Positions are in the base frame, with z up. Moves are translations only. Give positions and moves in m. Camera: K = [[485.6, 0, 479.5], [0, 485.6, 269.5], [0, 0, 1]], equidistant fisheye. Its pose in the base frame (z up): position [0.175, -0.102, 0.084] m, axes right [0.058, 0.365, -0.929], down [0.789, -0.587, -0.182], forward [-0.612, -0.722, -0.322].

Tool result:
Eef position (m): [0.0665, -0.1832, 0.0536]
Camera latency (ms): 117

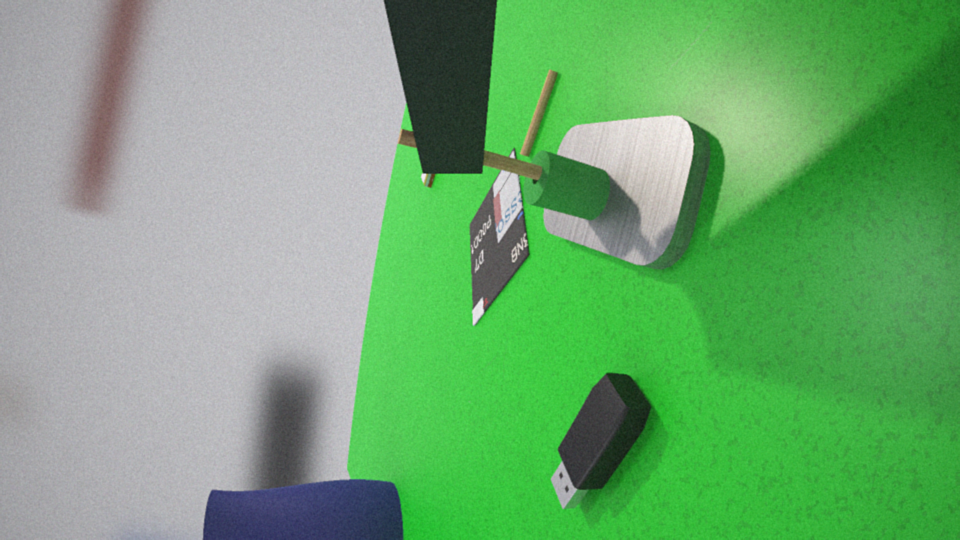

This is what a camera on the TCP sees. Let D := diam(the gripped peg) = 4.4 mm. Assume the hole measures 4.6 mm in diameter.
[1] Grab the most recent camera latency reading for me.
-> 117 ms
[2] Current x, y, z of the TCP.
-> [0.0665, -0.1832, 0.0536]
